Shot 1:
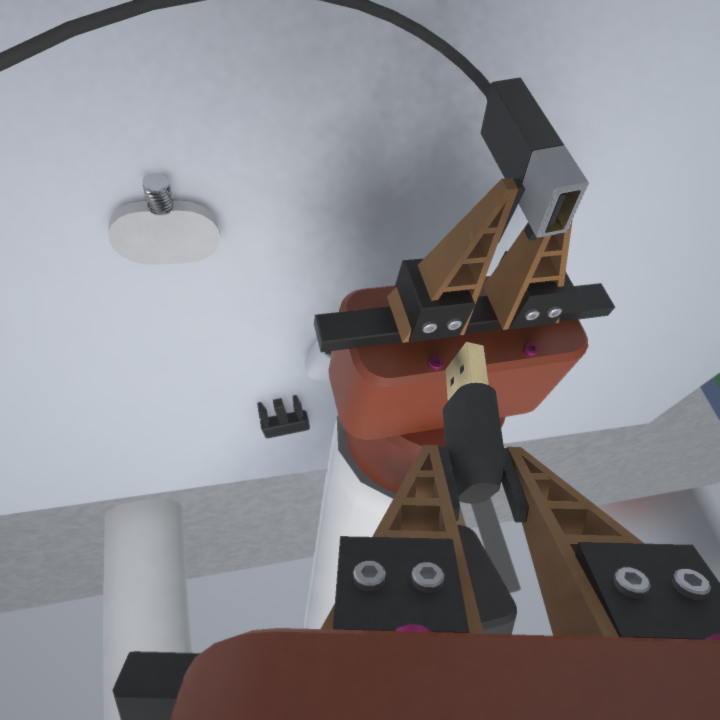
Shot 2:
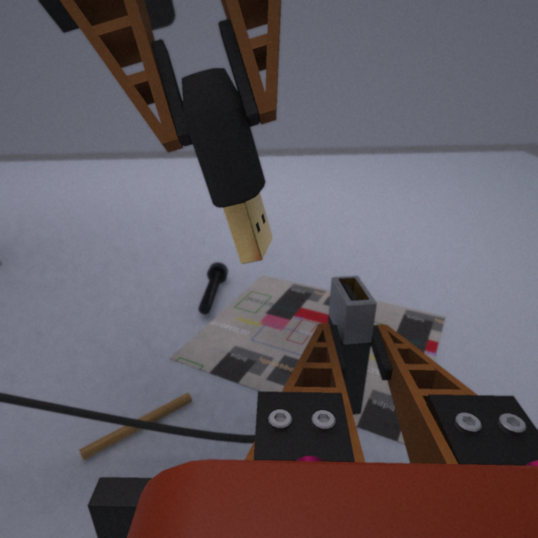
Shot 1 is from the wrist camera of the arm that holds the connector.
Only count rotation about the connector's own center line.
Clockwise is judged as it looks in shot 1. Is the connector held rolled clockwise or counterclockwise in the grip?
Clockwise
